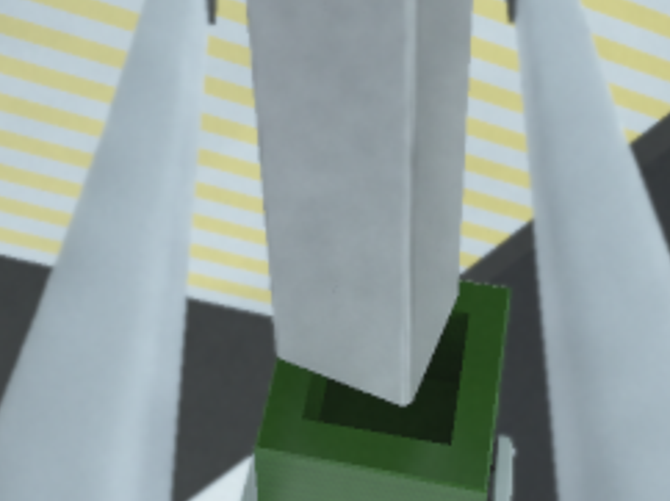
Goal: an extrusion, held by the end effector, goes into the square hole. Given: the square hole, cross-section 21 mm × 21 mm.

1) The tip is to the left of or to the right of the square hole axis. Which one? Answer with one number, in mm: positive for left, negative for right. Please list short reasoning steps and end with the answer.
Tip at (368, 320), square hole at (387, 364)
Gap along the axis ≈ 12.2 mm
Pushed straight in, it lands at (367, 368)
Its miss has a component of 20.3 px left
Scale that way ≈ 6.97 px/mm
Offset = 20.3 / 6.97 = 2.9 mm
Answer: 2.9
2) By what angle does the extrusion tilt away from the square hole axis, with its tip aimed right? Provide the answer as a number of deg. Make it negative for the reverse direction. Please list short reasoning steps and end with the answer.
Tip at (368, 320)
50 mm back along its center line: (364, 83)
If it were straight, that would be at (370, 84)
The difference has a component of 6.2 px left
At about 8.53 px/mm, that's 6.2 / 8.53 = 0.7 mm
Its back end leans asin(0.7 / 50) = 1° that way, so its tip points right
Answer: 1
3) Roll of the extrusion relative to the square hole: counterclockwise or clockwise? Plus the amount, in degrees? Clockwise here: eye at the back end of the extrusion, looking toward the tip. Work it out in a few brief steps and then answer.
Across its tip, its midline runs from (302, 296) to (435, 346)
Matched to the square hole, that would run from (297, 309) to (439, 332)
So it's rolled about 13° clockwise
Answer: 13° clockwise
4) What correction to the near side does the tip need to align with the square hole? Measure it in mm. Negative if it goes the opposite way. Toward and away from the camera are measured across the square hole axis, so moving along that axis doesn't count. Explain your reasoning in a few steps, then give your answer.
Tip at (368, 320), square hole at (387, 364)
Gap along the axis ≈ 12.2 mm
Pushed straight in, it lands at (367, 368)
Its miss has a component of 4.3 px to the near side
Scale that way ≈ 6.32 px/mm
Offset = 4.3 / 6.32 = 0.7 mm
Answer: -0.7
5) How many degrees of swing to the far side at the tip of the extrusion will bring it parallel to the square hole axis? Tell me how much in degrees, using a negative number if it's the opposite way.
0
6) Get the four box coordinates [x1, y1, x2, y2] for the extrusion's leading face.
[272, 240, 461, 408]
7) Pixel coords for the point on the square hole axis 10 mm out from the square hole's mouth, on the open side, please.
(389, 326)
